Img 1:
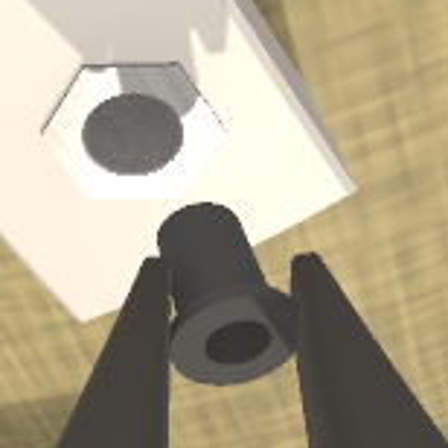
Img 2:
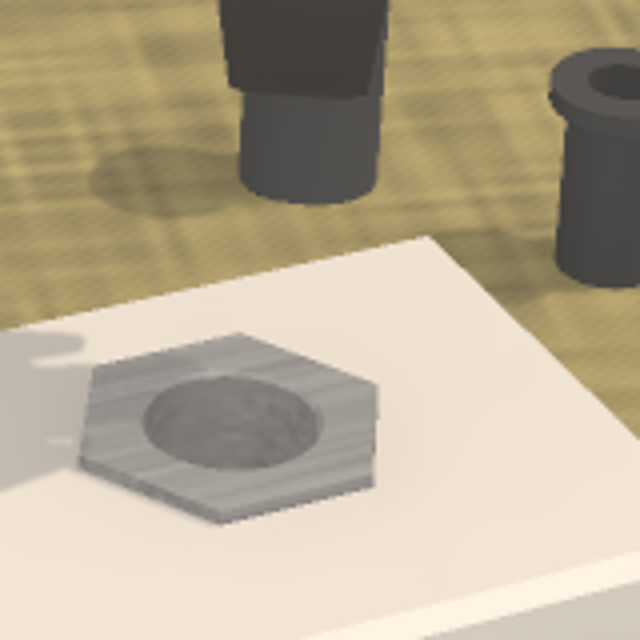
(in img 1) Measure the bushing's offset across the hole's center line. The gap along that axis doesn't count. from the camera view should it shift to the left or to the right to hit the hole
to the left

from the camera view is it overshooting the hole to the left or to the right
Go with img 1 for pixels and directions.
to the right

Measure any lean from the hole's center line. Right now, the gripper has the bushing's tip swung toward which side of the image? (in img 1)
Left

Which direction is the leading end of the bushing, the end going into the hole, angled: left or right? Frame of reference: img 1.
left

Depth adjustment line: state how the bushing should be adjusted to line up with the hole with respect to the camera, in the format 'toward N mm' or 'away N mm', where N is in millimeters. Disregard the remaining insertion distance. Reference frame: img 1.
toward 5.1 mm

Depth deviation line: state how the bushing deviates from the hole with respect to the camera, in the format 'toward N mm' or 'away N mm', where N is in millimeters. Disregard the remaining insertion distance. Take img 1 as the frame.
away 5.1 mm
